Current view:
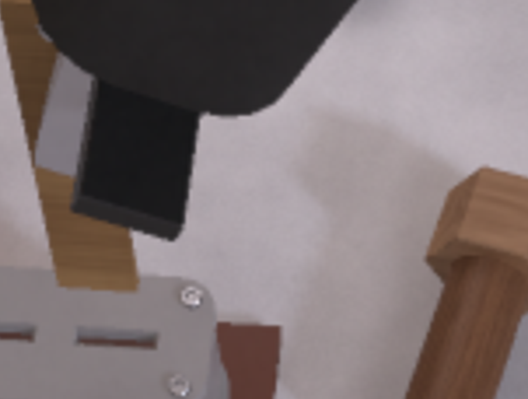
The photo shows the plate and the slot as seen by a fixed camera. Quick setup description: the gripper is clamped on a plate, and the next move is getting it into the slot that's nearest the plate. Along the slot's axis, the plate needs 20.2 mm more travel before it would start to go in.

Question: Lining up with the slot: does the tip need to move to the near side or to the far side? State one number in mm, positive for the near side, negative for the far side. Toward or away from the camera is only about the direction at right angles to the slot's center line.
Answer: +1.4

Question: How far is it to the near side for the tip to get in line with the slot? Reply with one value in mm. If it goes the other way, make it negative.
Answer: +1.4

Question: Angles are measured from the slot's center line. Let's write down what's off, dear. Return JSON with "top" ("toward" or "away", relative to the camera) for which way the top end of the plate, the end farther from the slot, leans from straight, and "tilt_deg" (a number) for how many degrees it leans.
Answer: {"top": "away", "tilt_deg": 7}

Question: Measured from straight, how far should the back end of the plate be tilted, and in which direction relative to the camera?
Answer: 7°, toward the camera

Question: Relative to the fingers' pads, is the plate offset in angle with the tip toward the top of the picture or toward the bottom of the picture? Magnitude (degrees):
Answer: Down, 9 degrees
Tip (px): (99, 285)
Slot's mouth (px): (115, 338)
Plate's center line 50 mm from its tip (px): (67, 122)
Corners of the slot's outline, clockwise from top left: (77, 328), (156, 333), (154, 347), (74, 342)
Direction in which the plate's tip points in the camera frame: [-0.01, 0.54, 0.84]
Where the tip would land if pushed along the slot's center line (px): (111, 333)
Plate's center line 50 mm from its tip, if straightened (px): (63, 148)
